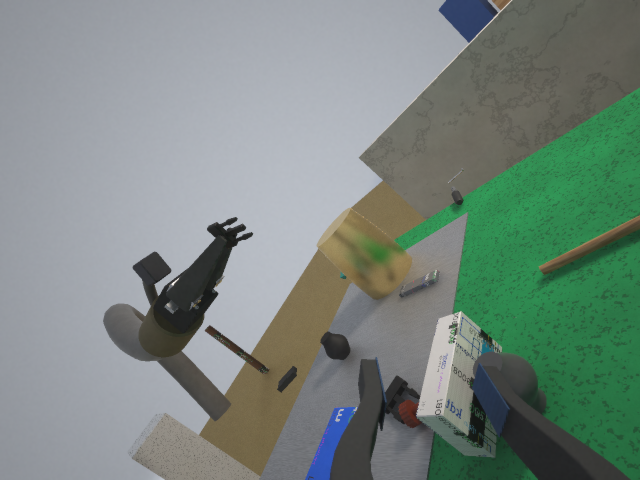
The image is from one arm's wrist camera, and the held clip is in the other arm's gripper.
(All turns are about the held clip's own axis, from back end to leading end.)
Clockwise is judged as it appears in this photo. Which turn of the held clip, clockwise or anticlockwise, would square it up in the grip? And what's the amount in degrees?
Clockwise, 19.5°
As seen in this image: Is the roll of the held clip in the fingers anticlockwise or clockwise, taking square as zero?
Anticlockwise
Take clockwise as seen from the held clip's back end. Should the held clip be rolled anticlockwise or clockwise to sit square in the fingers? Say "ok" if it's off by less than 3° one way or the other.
Anticlockwise
